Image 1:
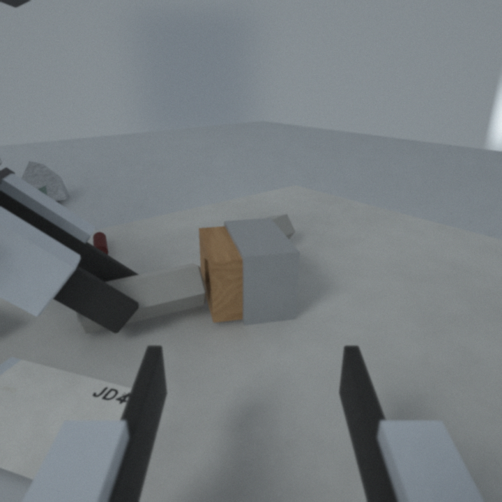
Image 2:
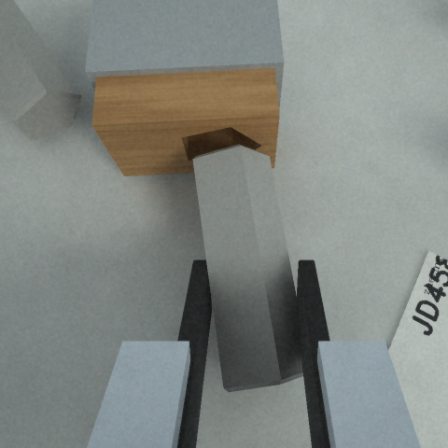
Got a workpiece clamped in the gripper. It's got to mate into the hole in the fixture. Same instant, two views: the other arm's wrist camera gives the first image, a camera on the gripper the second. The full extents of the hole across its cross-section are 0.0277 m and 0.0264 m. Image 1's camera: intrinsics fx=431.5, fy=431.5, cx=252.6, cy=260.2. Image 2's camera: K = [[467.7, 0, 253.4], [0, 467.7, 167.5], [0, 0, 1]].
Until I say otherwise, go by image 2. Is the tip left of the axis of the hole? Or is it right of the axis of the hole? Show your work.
Tip at (228, 159), hole at (219, 147)
Gap along the axis ≈ 4.2 mm
Pushed straight in, it lands at (227, 148)
Its miss has a component of 8.3 px right
Scale that way ≈ 2.91 px/mm
Offset = 8.3 / 2.91 = 2.9 mm
Answer: Right

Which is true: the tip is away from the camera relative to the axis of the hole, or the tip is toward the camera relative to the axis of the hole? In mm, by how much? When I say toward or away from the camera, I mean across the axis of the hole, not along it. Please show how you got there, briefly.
Image 2: tip at (228, 159), hole at (219, 147)
Image 1: tip at (201, 282), hole at (207, 278)
Let g be the gap along the axis, d the offset away from image 2's camera, and s the offset to the right in image 2
s ≈ 2.8 mm
In image 2 it looks 4.0 mm out along the axis: 0.89 g + 0.46 d = 4.0
In image 1 it looks 1.9 mm across the axis (down is positive): 0.88 d + 0.48 s = 1.9
Solving: g = 4.2 mm, d = 0.6 mm
Answer: Away, 0.6 mm

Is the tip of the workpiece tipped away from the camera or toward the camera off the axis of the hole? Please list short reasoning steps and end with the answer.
If it were straight, the workpiece would be seen about 64° from end-on
It's seen about 69° from end-on
Its rear end leans 69 - 64 = 5° away from the camera, so its tip points toward the camera
Answer: Toward

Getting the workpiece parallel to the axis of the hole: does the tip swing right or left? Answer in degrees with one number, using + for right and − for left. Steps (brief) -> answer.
Tip at (228, 159)
50 mm back along its center line: (252, 310)
If it were straight, that would be at (234, 311)
The difference has a component of 18.3 px right
At about 3.32 px/mm, that's 18.3 / 3.32 = 5.5 mm
Its rear end leans asin(5.5 / 50) = 6° that way, so its tip points left
Answer: 6

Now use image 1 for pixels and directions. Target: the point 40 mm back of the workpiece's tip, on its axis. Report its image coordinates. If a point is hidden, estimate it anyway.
(133, 297)

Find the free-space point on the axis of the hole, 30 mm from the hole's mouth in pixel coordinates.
(157, 283)

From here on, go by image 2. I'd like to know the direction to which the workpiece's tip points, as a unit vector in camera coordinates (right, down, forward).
[-0.17, -0.93, 0.33]

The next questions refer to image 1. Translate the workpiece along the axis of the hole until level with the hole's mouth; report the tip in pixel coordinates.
(208, 281)
